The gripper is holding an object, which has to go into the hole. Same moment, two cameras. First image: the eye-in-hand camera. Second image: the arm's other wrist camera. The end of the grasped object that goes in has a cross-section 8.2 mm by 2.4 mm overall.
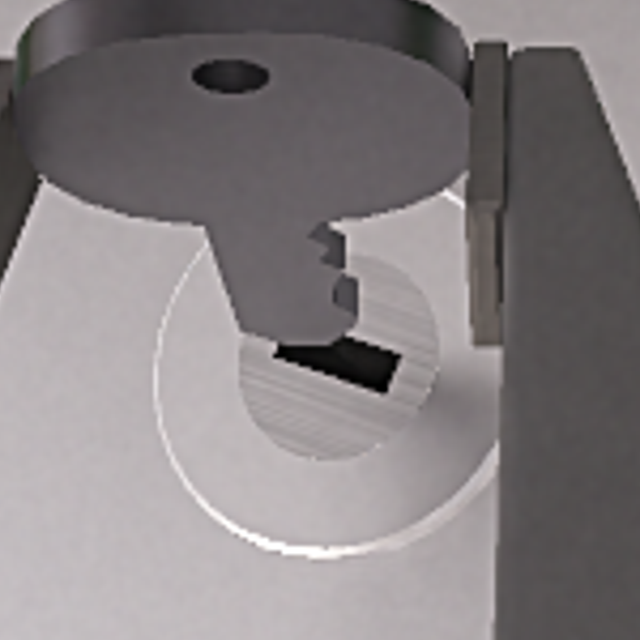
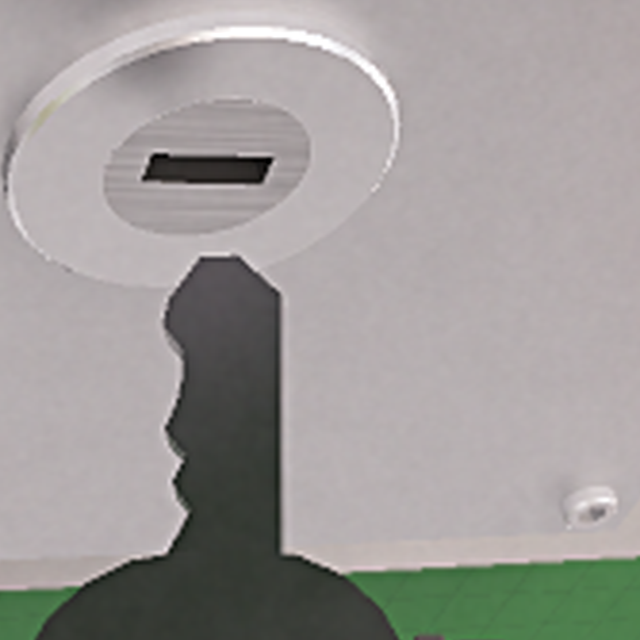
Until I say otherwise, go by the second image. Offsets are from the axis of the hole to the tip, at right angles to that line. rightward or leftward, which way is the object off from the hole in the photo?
leftward
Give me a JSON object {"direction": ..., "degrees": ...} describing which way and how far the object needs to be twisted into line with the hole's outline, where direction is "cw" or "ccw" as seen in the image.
{"direction": "cw", "degrees": 24}
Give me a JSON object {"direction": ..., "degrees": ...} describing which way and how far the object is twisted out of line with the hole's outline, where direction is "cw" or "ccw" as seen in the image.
{"direction": "ccw", "degrees": 24}
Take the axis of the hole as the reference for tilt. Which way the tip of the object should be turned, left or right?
It should be turned to the left.
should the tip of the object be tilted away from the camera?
yes
